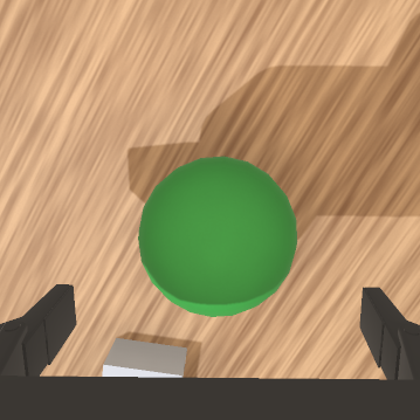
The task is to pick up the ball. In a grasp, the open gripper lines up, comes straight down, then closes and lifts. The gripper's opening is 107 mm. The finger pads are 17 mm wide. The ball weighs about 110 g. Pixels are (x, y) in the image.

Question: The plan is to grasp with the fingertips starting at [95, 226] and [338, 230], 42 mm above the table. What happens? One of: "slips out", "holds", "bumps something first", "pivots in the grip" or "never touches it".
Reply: holds
